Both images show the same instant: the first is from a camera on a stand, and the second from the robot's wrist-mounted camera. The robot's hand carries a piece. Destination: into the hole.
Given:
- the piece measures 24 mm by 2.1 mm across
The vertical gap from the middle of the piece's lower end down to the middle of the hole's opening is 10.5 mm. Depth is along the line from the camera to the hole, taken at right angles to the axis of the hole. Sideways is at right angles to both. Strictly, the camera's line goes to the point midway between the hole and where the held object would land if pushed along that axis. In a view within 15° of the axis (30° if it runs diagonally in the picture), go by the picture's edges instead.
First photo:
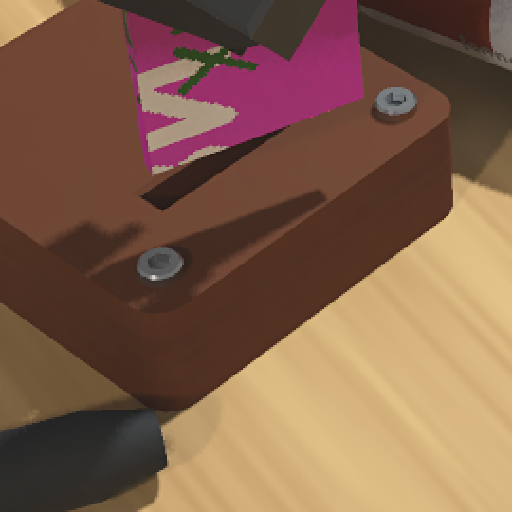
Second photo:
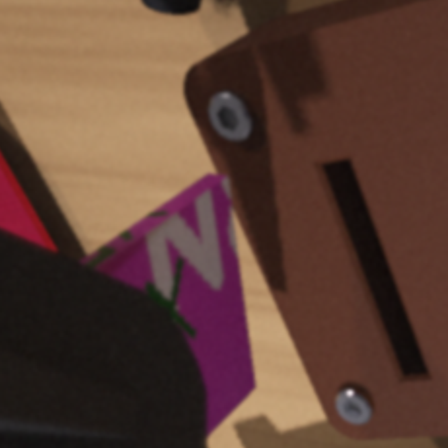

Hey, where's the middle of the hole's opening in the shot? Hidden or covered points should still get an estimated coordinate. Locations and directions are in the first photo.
(237, 142)
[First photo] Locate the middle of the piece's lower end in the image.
(256, 131)
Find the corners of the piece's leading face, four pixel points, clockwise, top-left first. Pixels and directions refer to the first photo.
(145, 164), (355, 88), (364, 98), (153, 176)
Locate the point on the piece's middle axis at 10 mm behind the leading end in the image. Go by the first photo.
(247, 57)
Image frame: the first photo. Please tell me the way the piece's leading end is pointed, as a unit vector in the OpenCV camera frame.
[-0.01, 0.78, 0.63]
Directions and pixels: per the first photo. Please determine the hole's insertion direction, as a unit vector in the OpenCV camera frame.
[-0.03, 0.78, 0.62]
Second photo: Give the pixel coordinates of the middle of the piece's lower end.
(235, 287)
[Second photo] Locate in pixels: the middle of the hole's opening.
(376, 277)
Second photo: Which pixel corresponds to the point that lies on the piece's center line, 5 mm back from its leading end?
(209, 309)
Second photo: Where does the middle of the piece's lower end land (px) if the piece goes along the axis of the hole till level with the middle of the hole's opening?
(284, 242)
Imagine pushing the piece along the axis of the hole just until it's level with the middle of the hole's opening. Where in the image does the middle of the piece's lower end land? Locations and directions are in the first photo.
(263, 205)
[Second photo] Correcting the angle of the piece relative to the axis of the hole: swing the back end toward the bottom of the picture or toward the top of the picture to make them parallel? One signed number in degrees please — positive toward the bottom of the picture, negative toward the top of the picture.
+0.9
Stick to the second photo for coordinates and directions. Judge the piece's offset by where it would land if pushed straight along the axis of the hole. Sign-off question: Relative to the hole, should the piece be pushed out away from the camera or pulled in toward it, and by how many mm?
In toward the camera, 6.0 mm
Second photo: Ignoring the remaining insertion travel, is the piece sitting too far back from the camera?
Yes.
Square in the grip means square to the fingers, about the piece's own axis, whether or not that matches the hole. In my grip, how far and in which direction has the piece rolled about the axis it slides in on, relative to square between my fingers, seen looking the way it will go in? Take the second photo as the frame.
19.4° clockwise
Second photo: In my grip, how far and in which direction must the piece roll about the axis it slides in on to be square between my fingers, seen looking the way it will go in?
19.4° counterclockwise
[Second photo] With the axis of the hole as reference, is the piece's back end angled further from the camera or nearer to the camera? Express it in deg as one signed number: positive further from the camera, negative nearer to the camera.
-1.0
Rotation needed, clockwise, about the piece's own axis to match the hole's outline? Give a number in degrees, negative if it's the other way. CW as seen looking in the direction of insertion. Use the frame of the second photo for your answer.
-19.4
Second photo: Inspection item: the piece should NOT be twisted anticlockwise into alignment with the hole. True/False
False
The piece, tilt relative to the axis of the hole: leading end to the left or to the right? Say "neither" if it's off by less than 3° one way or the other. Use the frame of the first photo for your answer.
neither
